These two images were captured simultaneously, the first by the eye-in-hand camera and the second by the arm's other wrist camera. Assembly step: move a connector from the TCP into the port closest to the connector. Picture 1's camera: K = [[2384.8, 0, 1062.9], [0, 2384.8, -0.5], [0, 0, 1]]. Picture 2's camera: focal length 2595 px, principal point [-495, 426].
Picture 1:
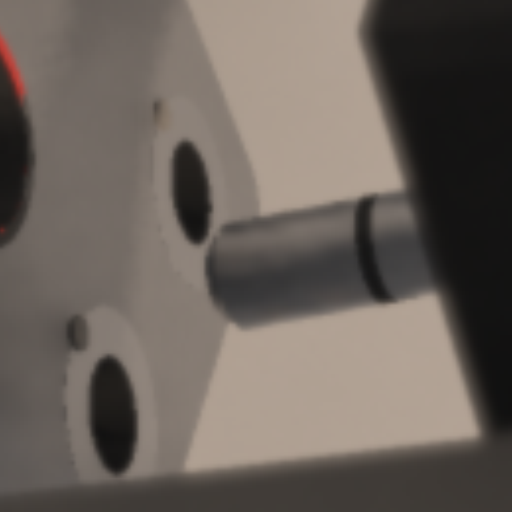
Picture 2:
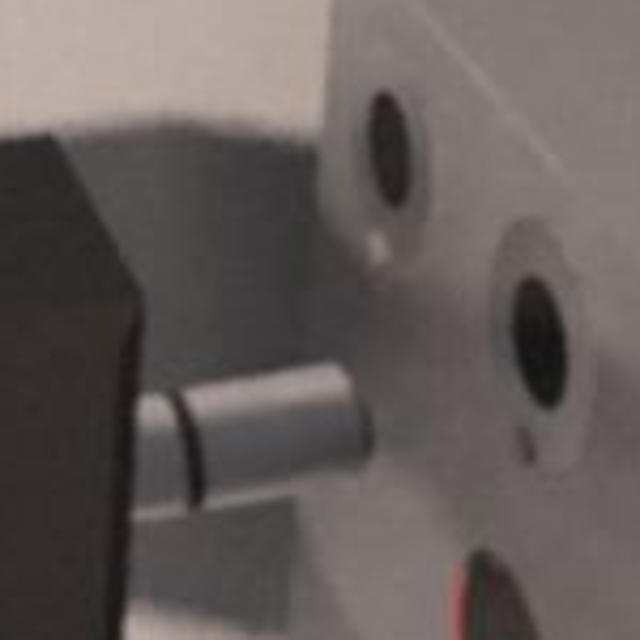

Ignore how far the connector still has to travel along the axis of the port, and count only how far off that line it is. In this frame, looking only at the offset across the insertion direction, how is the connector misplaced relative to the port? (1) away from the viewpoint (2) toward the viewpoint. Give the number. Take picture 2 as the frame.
1
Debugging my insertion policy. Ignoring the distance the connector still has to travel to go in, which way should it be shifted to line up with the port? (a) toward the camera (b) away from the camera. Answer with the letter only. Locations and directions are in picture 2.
a
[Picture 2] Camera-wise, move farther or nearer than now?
Nearer
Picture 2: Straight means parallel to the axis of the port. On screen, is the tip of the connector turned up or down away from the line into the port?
up
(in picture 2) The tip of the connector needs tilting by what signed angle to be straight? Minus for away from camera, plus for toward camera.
-2.0°
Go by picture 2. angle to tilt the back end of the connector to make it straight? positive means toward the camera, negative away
+2.0°
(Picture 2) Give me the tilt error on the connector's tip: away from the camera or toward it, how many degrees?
Toward the camera, 2.0°
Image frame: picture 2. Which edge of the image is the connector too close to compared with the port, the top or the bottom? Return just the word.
bottom
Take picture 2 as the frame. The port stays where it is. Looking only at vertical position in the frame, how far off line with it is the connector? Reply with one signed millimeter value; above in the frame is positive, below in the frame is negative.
-2.6 mm
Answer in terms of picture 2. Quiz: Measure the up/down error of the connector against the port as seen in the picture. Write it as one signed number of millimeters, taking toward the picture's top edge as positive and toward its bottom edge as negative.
-2.6 mm
